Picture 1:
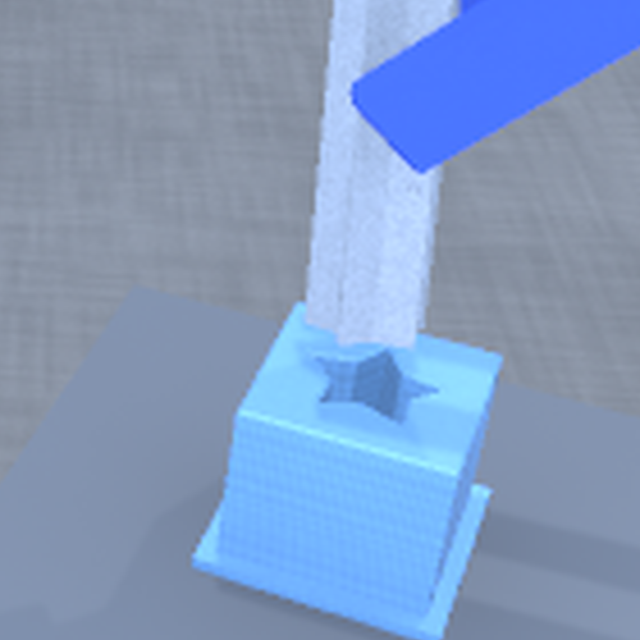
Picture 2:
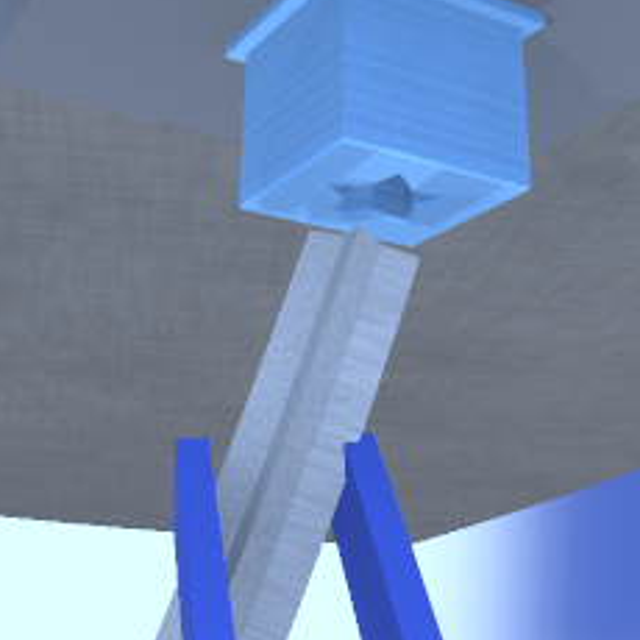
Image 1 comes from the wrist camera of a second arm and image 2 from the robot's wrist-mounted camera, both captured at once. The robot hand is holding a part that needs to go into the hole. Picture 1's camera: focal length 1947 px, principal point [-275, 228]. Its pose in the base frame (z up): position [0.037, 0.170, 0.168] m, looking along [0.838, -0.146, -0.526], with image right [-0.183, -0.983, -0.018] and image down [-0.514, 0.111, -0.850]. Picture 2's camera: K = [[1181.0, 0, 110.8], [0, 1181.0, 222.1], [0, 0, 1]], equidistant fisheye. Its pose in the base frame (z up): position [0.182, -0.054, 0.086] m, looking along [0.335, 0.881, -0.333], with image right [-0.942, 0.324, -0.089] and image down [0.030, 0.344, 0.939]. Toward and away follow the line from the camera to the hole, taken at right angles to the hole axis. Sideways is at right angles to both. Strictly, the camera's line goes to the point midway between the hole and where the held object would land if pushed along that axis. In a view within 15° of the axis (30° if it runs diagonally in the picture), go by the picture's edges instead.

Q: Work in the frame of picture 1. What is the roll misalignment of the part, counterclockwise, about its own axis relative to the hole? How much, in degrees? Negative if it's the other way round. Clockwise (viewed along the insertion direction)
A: 21
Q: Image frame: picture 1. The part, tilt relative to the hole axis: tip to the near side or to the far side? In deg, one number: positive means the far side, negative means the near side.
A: -16
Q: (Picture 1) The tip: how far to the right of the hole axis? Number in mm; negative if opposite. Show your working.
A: Tip at [367, 331], hole at [372, 381]
Gap along the axis ≈ 5.6 mm
Pushed straight in, it lands at [359, 373]
Its miss has a component of 14.9 px left
Scale that way ≈ 9.48 px/mm
Offset = 14.9 / 9.48 = 1.6 mm
So: -1.6
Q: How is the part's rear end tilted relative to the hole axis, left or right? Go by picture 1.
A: left
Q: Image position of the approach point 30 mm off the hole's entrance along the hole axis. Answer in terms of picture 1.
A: [418, 145]
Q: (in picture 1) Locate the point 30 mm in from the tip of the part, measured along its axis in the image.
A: [394, 62]
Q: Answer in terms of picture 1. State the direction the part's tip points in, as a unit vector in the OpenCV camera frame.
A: [-0.01, 0.96, 0.26]
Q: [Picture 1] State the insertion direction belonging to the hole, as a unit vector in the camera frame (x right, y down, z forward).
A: [0.02, 0.85, 0.53]
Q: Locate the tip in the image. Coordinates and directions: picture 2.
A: [366, 251]
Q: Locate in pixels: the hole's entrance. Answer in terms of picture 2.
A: [381, 200]
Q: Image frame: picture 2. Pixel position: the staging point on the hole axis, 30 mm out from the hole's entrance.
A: [374, 468]
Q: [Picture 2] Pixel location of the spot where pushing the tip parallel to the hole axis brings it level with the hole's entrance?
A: [366, 203]
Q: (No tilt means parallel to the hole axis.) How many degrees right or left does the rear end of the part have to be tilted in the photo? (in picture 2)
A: 16° right.
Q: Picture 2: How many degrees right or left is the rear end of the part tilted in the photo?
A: 16° left.
